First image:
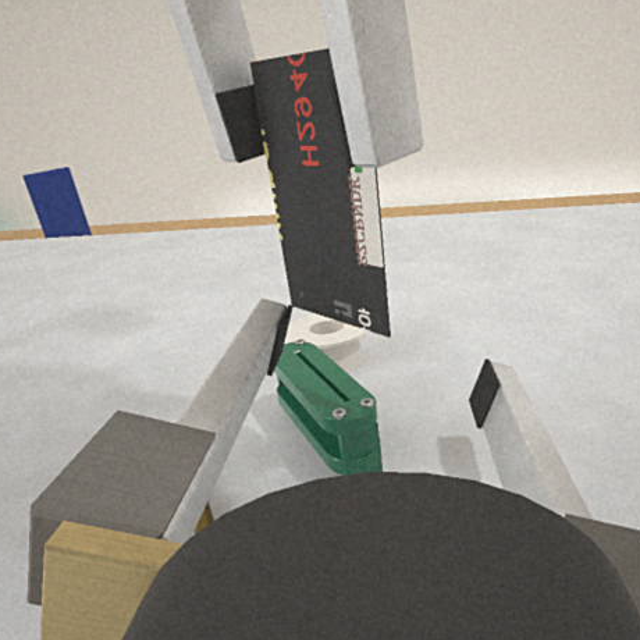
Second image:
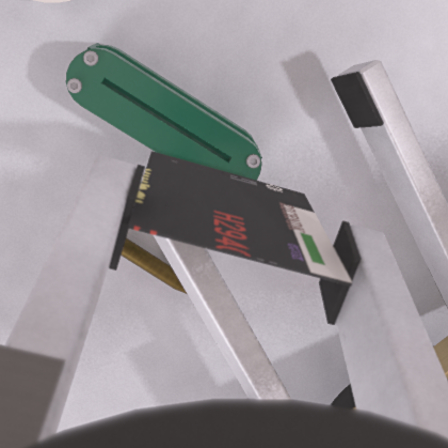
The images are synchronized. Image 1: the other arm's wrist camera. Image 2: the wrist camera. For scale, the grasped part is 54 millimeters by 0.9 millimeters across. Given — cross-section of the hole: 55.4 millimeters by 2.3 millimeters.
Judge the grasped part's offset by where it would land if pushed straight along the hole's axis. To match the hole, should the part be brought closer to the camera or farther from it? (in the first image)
Farther
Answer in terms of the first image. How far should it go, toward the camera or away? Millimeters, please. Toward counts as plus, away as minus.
-23.0 mm
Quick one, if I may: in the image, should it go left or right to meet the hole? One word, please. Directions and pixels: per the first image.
left
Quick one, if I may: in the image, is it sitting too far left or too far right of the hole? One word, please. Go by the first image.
right
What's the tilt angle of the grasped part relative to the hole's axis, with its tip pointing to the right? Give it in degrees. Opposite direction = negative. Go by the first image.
0
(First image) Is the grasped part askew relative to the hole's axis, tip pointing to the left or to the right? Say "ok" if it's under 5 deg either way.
ok
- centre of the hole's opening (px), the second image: x=167, y=121
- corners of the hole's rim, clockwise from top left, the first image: x=294, y=352, x=299, y=351, x=350, y=399, x=345, y=401
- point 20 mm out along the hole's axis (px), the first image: x=313, y=331
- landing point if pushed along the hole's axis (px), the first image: x=347, y=397
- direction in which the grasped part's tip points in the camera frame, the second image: [-0.08, -0.27, 0.96]
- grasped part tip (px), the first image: x=337, y=320
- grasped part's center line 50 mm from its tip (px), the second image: x=235, y=213
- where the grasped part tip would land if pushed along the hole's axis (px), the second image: x=225, y=154
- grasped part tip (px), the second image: x=228, y=173
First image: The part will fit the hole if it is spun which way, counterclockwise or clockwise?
clockwise
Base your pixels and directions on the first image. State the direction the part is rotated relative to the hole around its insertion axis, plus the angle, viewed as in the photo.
counterclockwise, 17°
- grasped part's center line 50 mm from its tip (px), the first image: x=318, y=179
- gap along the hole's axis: 32.9 mm
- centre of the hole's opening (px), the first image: x=320, y=373
